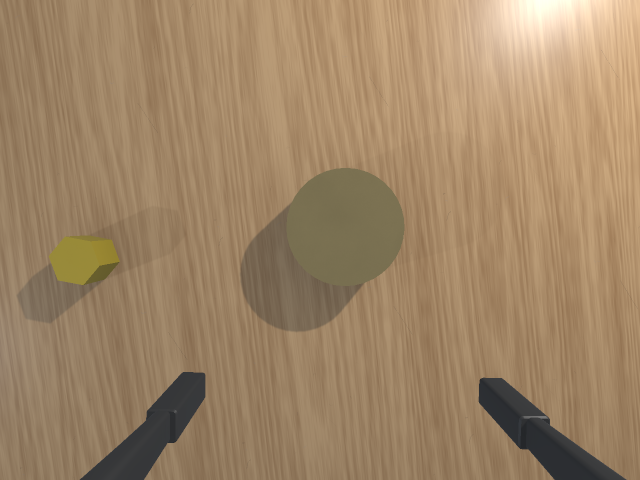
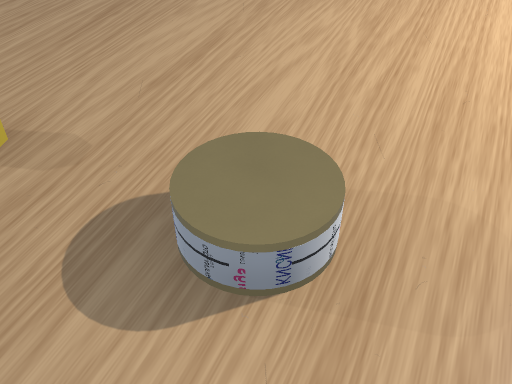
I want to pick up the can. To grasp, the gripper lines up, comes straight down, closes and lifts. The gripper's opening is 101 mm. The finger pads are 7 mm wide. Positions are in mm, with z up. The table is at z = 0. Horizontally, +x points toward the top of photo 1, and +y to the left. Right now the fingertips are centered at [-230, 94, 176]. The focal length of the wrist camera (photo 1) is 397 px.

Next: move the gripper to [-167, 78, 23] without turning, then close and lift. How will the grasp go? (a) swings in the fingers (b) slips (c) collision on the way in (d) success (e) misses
d
